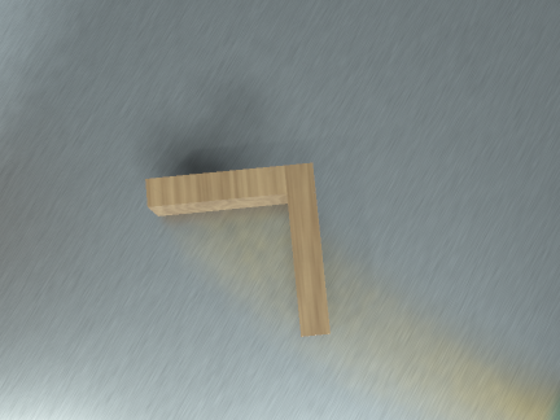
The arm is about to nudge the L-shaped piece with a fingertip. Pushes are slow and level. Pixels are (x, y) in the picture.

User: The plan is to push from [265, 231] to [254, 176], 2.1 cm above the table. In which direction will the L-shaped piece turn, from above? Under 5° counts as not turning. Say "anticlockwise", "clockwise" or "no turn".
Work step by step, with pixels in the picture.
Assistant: In the picture, it goes mostly up.
The center of mass is at [267, 224].
The push's line passes through the center of mass.
Pushing up, through the center of mass, slides it with almost no turn.
Answer: no turn
